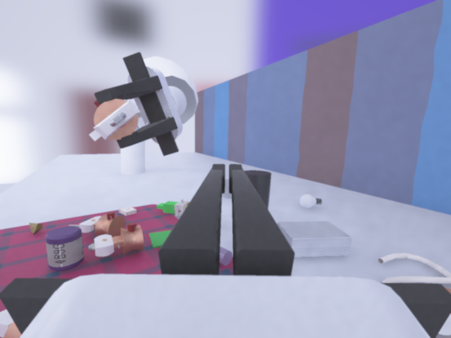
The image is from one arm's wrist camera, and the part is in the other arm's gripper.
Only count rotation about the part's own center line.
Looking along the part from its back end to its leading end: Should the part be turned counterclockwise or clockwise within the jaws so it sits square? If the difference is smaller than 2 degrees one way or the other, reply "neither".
Counterclockwise

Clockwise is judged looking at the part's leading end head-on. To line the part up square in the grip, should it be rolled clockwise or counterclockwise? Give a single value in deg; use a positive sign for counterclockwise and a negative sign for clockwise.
-19.2

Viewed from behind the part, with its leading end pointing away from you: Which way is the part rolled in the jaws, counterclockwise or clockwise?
Clockwise

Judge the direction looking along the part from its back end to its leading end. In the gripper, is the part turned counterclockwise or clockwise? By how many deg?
Clockwise, 19.2 degrees
